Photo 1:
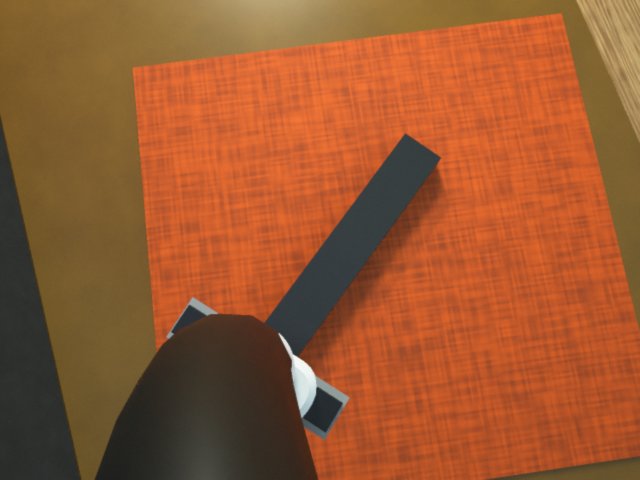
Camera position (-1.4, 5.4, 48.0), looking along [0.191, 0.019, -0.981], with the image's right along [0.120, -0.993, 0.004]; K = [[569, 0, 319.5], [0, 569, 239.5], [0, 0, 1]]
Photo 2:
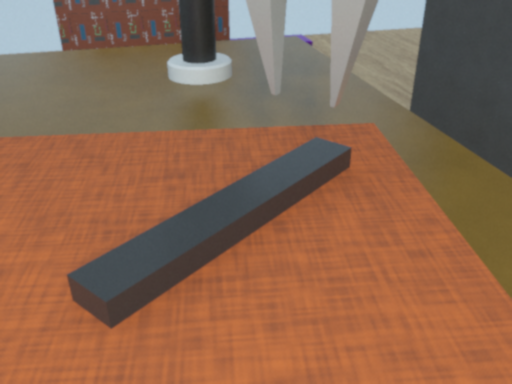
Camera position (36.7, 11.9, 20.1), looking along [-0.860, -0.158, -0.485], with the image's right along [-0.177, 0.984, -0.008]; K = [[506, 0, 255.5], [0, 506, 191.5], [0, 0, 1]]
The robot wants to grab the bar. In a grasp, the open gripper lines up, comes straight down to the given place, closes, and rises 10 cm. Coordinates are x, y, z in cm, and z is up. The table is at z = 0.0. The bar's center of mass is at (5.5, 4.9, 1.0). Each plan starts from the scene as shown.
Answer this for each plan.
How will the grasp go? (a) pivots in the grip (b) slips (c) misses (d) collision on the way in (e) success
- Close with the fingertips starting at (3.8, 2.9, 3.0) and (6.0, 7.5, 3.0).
c
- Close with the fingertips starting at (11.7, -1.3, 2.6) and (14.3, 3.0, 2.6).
c
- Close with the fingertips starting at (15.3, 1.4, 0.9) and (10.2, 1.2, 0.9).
d
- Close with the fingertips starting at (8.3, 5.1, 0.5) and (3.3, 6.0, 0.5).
d
